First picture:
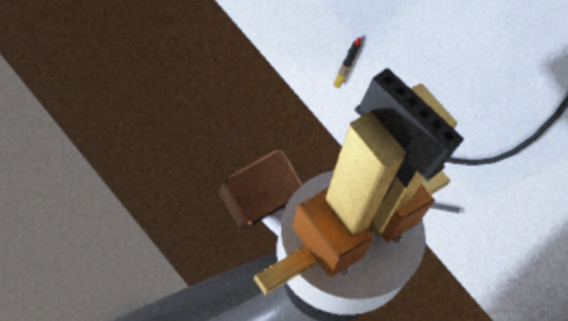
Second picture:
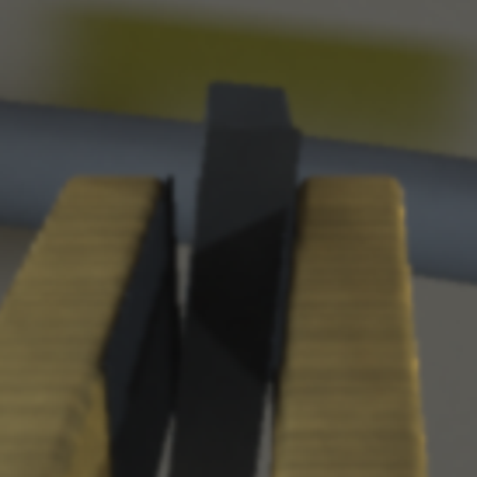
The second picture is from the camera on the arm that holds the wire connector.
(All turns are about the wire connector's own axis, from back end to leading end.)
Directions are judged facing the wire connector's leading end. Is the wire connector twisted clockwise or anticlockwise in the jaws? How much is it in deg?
anticlockwise, 8°
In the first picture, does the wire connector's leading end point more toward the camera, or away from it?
toward
